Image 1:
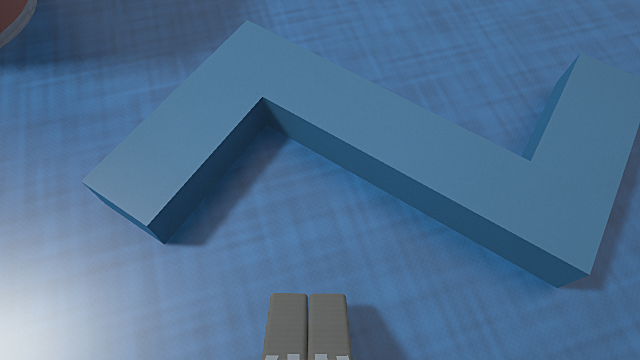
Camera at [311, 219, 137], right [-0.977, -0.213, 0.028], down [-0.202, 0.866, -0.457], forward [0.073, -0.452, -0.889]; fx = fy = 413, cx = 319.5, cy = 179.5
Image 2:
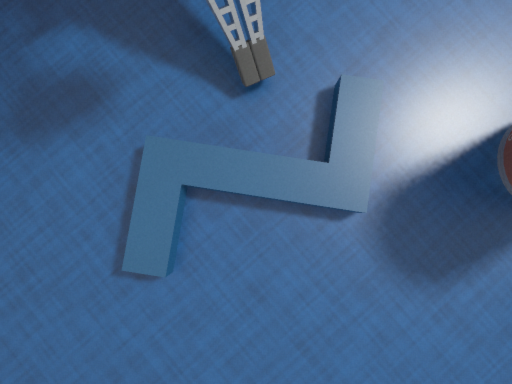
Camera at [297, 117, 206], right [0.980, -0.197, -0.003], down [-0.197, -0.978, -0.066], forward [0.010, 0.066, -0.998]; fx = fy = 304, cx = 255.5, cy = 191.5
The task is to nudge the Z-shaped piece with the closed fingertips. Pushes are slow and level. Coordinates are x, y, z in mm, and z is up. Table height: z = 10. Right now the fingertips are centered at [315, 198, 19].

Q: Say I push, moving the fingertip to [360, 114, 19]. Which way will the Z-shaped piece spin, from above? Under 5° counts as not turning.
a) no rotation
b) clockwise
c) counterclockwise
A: b
